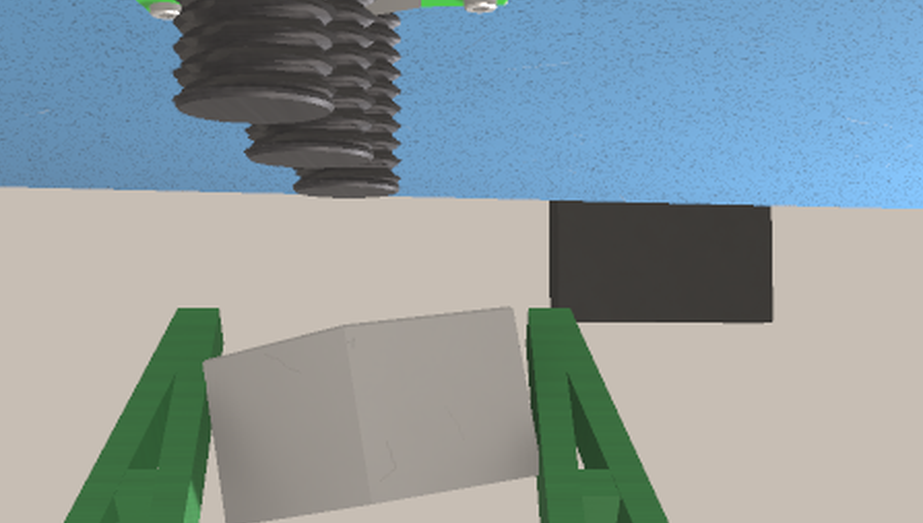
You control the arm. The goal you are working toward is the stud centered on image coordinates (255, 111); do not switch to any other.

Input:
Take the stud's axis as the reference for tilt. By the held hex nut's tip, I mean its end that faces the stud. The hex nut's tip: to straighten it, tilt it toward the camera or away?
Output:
Toward, by 5.8°.

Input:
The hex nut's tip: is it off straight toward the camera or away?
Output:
Away, by 5.8°.

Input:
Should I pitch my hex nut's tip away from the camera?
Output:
No.

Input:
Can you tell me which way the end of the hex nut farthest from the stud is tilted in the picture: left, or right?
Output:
Right

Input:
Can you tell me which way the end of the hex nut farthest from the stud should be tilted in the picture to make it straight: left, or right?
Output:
Left

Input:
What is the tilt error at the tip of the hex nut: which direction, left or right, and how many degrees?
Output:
Left, 9.0°

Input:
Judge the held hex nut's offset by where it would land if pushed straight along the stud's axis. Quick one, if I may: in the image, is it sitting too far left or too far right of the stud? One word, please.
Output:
right

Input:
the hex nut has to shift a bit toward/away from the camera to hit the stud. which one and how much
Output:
away, 16.9 mm

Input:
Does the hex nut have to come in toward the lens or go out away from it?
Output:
out

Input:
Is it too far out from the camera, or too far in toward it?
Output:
Too far in toward the camera, 16.9 mm.
